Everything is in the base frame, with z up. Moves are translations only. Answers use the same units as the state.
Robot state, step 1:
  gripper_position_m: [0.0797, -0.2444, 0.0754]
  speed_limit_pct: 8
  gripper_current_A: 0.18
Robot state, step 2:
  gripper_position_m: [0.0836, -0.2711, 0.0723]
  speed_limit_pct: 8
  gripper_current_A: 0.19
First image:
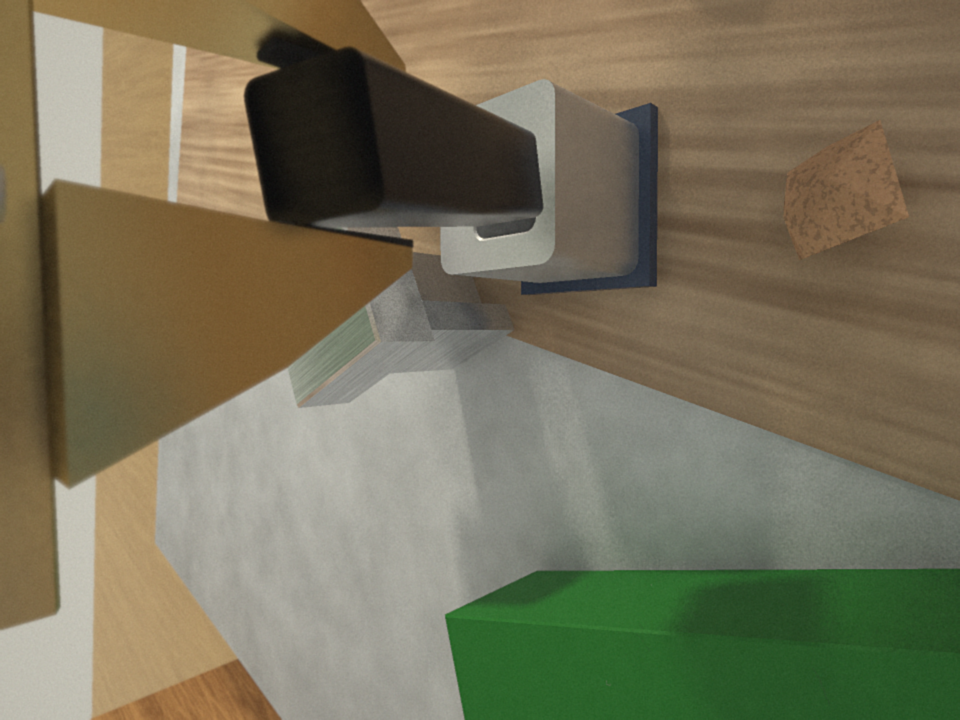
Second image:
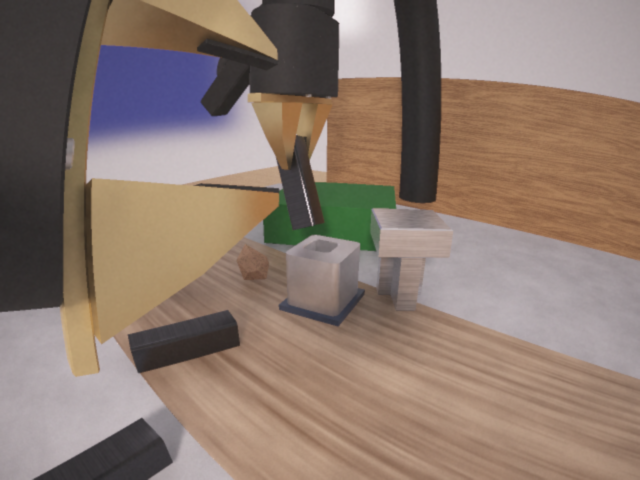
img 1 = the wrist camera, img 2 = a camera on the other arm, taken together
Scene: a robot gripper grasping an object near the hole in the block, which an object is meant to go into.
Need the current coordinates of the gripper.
[0.0836, -0.2711, 0.0723]

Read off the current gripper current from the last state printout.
0.19 A

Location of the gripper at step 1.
[0.0797, -0.2444, 0.0754]

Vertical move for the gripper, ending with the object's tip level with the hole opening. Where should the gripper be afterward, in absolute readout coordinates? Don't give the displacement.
[0.0836, -0.2711, 0.0587]
